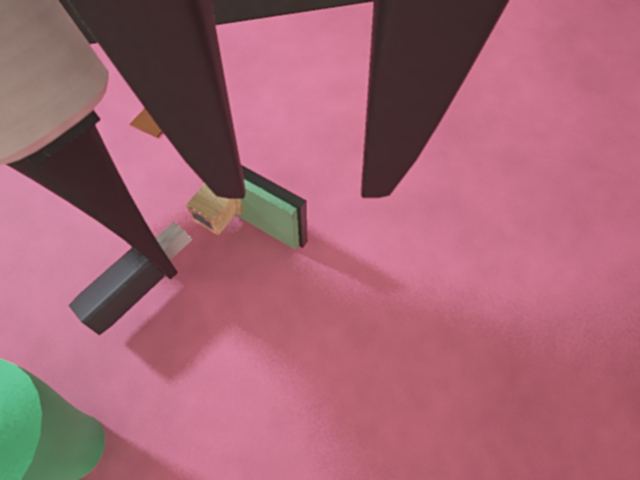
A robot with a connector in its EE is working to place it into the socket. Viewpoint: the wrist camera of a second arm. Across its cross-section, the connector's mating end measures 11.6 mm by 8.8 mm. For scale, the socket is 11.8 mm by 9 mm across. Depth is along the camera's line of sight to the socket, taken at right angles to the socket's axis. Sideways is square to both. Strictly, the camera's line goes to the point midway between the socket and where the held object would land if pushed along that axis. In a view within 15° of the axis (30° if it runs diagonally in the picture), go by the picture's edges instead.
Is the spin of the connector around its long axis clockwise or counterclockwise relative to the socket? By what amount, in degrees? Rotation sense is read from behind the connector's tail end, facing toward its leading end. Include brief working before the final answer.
Across its leading end, its midline runs from [177, 224] to [187, 236]
Matched to the socket, that would run from [179, 226] to [184, 235]
So it's rolled about 24° counterclockwise
Answer: Counterclockwise, 24°

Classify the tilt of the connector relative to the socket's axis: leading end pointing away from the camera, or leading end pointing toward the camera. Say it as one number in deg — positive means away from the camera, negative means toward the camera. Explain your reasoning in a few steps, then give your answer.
If it were straight, the connector would be seen about 77° from end-on
It's seen about 82° from end-on
Its tail end leans 82 - 77 = 5° away from the camera, so its leading end points toward the camera
Answer: -5

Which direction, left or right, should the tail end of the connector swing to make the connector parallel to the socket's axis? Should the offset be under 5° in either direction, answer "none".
Right
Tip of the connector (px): [182, 230]
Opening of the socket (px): [202, 220]
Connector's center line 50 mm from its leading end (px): [96, 308]
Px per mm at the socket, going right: 2.1
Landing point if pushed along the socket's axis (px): [195, 215]
